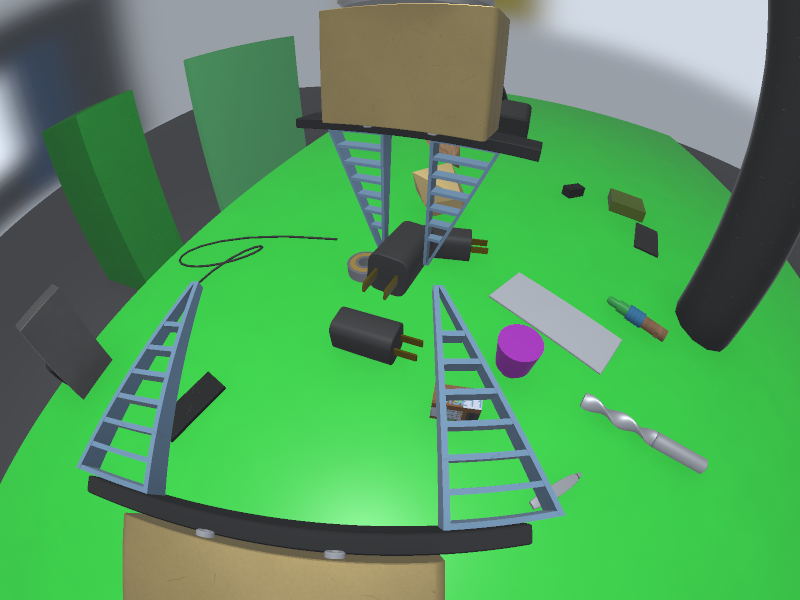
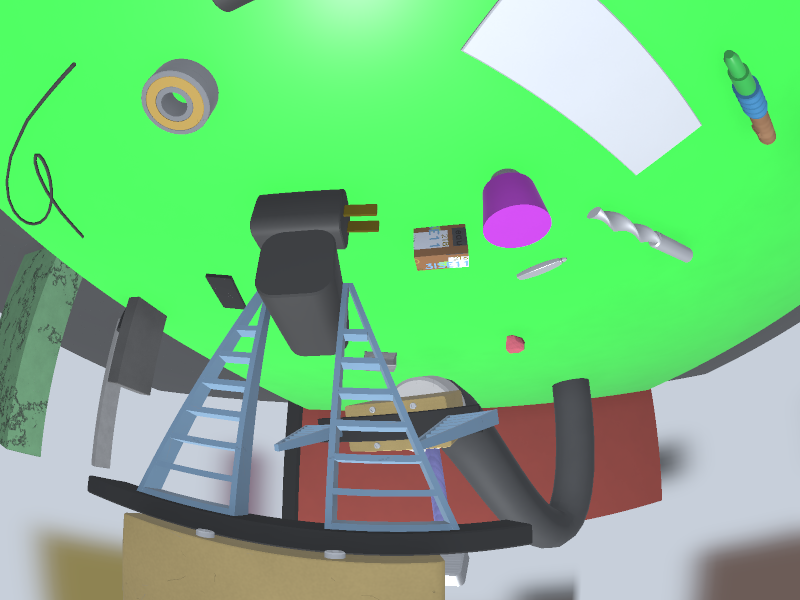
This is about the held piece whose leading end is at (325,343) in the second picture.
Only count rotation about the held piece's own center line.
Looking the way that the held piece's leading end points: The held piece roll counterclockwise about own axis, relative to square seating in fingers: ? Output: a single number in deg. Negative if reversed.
+5

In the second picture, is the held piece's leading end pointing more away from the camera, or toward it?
away

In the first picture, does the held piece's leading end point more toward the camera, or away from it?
toward

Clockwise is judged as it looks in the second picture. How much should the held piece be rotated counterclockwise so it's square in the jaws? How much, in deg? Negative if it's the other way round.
-5

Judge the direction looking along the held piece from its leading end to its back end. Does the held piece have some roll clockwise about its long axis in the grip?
yes
